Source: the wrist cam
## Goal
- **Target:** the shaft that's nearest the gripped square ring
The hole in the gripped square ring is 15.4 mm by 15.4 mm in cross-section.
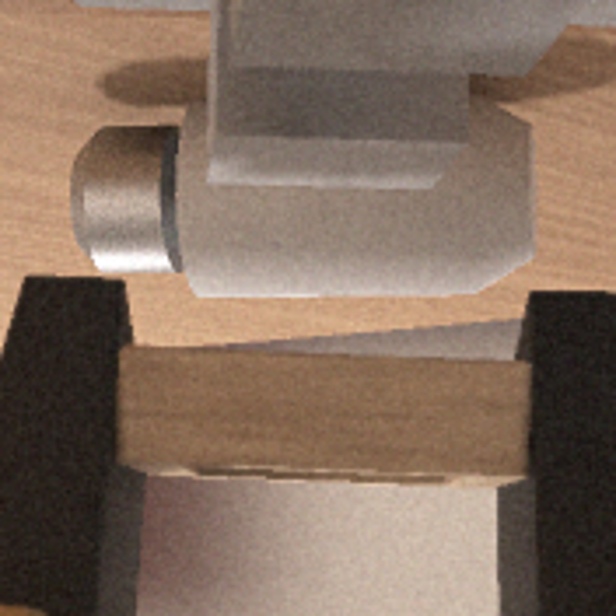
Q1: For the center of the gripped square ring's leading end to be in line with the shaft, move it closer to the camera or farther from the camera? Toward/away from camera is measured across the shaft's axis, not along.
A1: Closer

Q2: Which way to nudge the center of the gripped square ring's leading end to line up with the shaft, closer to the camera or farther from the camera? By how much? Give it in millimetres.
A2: Closer, 5.1 mm

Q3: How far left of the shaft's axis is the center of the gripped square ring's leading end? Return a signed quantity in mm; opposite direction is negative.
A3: 0.2

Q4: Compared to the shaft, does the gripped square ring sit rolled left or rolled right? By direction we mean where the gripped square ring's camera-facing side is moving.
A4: Left

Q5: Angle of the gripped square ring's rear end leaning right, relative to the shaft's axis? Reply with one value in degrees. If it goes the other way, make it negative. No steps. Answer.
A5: -1.7

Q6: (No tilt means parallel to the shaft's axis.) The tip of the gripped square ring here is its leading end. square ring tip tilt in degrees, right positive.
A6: 1.7
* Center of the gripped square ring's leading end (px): (325, 371)
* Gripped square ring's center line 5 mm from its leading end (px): (321, 456)
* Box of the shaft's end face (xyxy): [206, 135, 469, 189]
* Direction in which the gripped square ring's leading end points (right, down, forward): [0.04, -0.97, 0.23]
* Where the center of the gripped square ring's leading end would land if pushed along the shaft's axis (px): (327, 181)
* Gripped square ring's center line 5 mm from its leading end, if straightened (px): (324, 456)
